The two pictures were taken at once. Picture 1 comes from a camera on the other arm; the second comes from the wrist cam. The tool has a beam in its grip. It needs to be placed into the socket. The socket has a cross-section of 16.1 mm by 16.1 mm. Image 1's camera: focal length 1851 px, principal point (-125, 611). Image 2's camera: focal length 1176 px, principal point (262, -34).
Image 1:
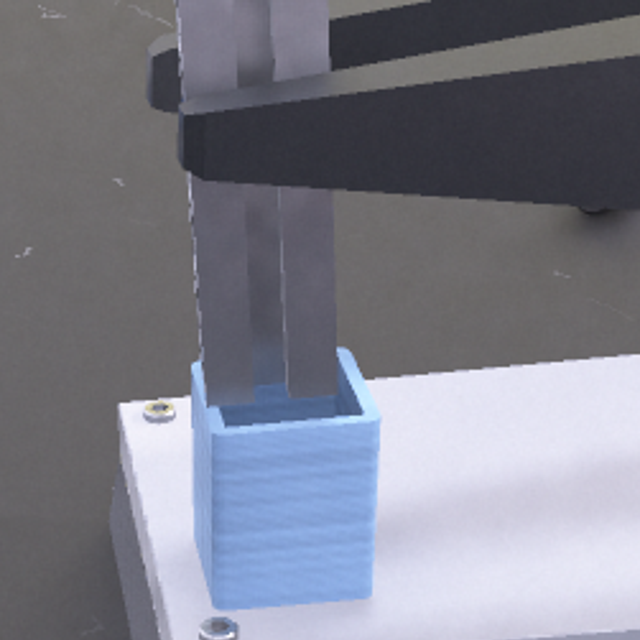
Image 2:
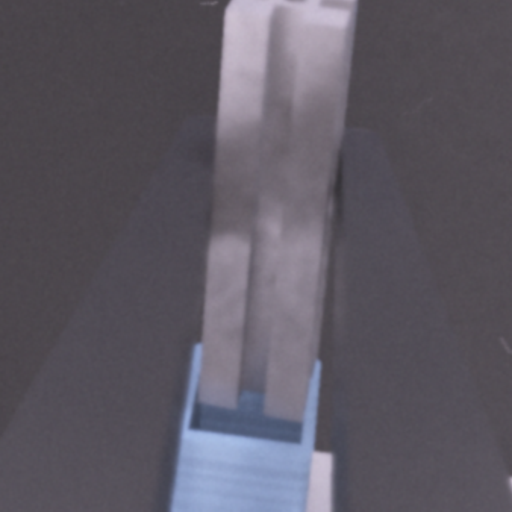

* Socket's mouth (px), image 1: (282, 389)
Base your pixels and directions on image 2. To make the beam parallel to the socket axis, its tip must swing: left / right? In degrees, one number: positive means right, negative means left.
0
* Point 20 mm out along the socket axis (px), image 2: (259, 284)
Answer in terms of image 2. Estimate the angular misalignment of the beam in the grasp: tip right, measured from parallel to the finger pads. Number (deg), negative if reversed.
-1
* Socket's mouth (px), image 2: (250, 395)
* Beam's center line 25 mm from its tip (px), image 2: (273, 231)
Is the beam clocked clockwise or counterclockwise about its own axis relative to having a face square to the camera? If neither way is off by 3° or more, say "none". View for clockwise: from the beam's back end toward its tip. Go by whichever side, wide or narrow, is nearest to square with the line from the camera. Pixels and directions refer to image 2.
Clockwise
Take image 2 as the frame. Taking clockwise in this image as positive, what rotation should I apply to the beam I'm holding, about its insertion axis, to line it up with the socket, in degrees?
-5°
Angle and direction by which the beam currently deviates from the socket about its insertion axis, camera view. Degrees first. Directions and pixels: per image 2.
5° clockwise
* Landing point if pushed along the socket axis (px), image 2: (258, 388)
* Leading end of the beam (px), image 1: (266, 372)
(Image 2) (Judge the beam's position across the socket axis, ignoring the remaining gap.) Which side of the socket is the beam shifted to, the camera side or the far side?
The far side, 2 mm.
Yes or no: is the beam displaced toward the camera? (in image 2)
No
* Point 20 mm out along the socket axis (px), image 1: (284, 231)
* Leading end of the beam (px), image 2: (259, 377)
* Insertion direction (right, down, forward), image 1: [0.11, 0.83, 0.55]
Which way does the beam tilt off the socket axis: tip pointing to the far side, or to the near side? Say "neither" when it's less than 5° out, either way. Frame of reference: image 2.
neither
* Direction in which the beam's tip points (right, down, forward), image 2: [-0.08, 0.93, 0.35]
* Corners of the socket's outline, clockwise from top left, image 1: (205, 366), (336, 354), (365, 414), (225, 427)
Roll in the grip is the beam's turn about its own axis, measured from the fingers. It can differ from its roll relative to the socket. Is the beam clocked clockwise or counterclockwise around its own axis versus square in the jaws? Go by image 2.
Clockwise
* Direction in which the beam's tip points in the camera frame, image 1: [0.16, 0.83, 0.54]
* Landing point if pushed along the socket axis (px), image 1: (266, 387)
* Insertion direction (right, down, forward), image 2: [-0.07, 0.92, 0.39]
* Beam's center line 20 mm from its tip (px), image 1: (258, 213)
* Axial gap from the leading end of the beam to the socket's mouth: 2 mm
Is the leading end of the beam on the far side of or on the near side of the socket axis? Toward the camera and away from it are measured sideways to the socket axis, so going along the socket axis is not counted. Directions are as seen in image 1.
Far side
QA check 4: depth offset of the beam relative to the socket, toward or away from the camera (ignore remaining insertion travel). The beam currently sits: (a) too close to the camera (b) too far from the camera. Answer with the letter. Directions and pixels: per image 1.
b
